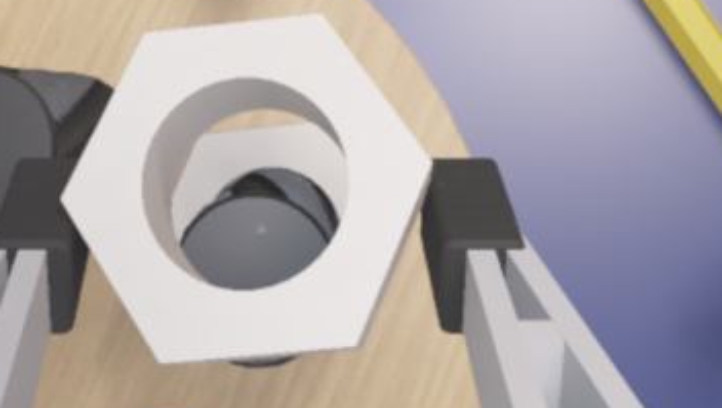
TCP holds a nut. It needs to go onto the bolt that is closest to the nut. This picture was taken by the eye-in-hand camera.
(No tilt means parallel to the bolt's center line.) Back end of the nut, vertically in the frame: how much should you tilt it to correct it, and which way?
12°, down

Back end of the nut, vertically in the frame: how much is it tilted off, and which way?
12°, up

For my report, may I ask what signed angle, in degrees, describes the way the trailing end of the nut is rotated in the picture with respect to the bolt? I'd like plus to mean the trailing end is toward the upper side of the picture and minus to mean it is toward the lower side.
+12°

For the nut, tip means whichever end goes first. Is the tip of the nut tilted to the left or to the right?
The tip is tilted to the right.

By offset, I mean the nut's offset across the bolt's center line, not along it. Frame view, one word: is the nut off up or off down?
up

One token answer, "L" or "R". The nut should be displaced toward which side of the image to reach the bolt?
L

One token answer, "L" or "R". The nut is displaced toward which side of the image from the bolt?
R

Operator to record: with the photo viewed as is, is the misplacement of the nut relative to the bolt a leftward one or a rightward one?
Rightward
